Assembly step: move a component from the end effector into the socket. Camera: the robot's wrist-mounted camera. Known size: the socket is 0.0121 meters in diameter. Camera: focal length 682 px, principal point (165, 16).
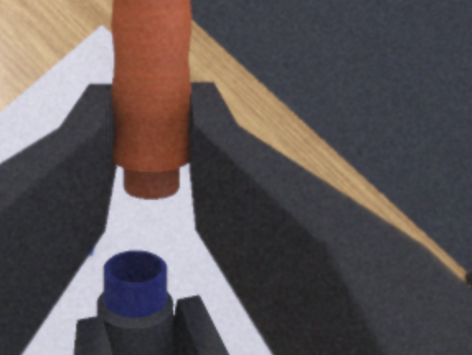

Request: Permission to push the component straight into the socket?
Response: Not yet. Swing the component's tail end 6 deg closer to the camera, pivoting on its leading end. Move the component 3.3 mm left and 7.9 mm farther from the camera. Then push it straight in.
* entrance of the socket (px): (135, 266)
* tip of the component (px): (151, 189)
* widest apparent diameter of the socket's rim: 53 px
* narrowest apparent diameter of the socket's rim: 30 px
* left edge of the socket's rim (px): (108, 266)
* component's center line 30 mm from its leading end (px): (151, 47)
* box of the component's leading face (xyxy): [124, 180, 178, 199]
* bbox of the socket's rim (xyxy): [108, 252, 161, 282]
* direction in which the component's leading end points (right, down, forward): [0.00, 0.99, 0.12]
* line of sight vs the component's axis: 69 deg
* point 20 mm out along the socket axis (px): (136, 185)
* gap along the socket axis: 22.9 mm
